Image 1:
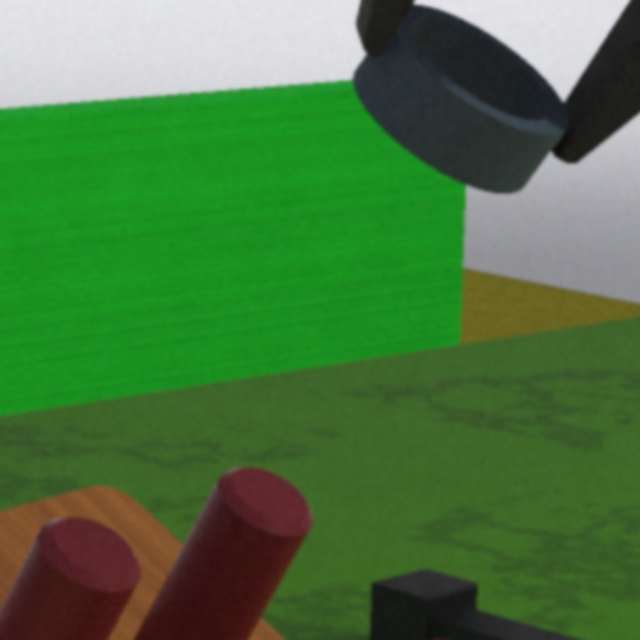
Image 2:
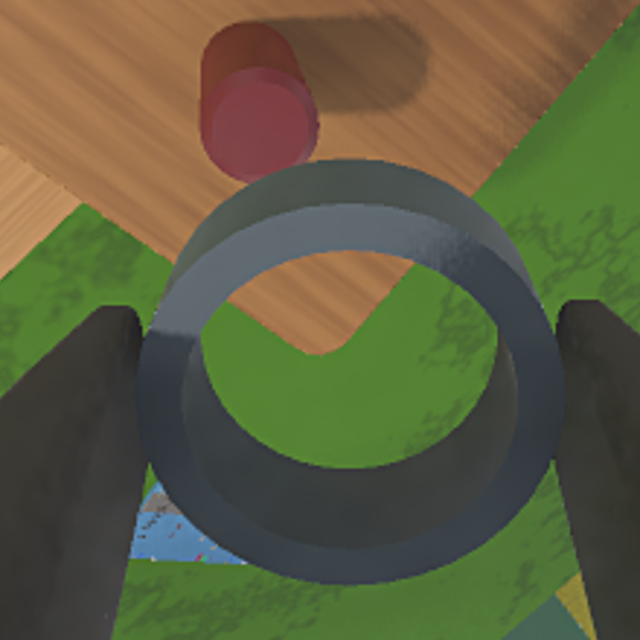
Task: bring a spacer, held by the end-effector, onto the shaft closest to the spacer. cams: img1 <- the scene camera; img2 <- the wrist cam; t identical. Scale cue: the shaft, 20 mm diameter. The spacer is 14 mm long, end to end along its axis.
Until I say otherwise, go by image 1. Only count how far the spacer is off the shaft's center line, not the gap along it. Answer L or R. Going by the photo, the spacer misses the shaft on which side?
L
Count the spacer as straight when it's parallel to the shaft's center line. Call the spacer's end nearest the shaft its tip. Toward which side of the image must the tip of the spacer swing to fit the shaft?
Right
